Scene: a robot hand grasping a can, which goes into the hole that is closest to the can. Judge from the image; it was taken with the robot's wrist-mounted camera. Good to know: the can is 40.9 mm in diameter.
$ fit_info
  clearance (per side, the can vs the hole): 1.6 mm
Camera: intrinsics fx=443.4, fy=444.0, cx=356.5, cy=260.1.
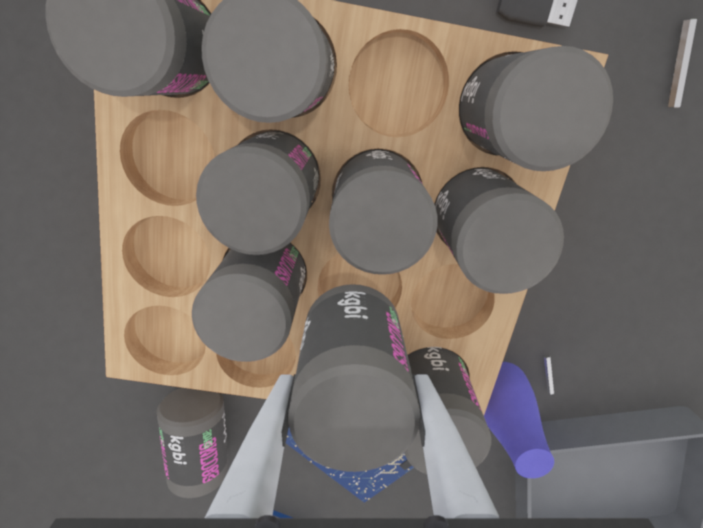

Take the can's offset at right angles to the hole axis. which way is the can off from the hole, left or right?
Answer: left
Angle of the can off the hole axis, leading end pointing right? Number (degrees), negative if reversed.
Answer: -1
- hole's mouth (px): (359, 288)
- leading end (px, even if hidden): (352, 325)
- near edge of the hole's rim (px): (360, 248)
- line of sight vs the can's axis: 29°
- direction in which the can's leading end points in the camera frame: [-0.02, -0.35, 0.94]
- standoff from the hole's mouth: 39 mm
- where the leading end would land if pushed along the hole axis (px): (353, 287)
